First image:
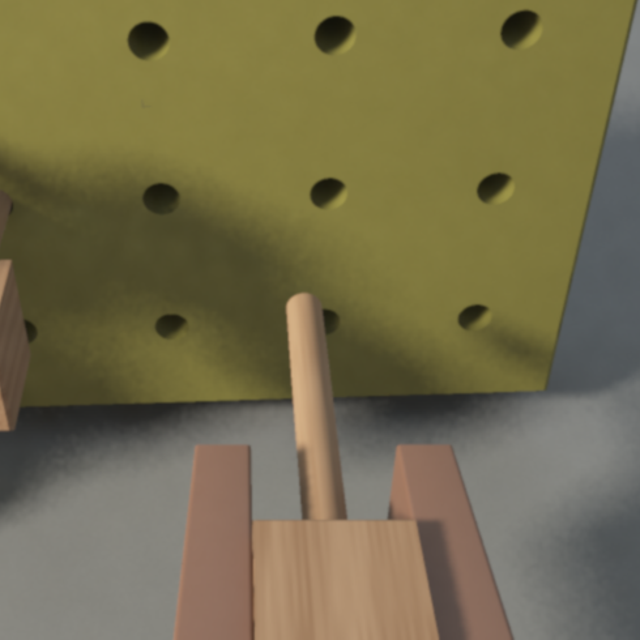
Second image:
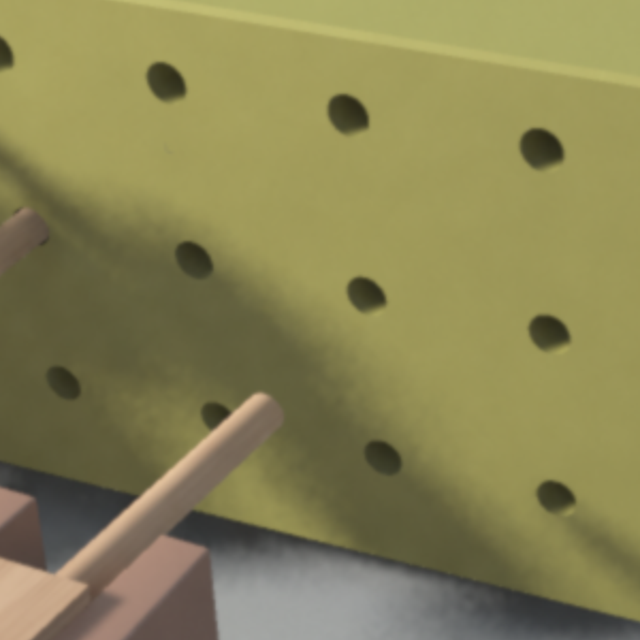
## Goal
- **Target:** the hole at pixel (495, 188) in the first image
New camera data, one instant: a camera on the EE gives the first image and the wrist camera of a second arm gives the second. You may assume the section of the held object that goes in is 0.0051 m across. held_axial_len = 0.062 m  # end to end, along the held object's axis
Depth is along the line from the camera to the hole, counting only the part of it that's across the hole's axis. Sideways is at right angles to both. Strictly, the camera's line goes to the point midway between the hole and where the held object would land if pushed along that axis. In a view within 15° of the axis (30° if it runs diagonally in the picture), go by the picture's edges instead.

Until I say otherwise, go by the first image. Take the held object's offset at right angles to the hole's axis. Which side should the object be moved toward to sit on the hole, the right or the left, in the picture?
right

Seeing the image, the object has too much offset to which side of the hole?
The left

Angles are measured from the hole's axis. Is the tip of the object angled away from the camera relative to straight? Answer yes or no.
yes
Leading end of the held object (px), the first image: (304, 307)
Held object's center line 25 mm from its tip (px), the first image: (315, 426)
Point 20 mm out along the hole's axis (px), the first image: (528, 265)
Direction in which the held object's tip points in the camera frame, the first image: [0.00, -0.57, 0.82]
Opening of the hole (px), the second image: (549, 334)
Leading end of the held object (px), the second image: (266, 411)
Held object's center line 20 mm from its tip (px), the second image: (176, 493)
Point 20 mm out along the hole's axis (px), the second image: (481, 419)
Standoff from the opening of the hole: 18.7 mm
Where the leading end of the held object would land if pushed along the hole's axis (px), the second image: (337, 336)
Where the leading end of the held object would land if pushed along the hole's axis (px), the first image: (295, 233)
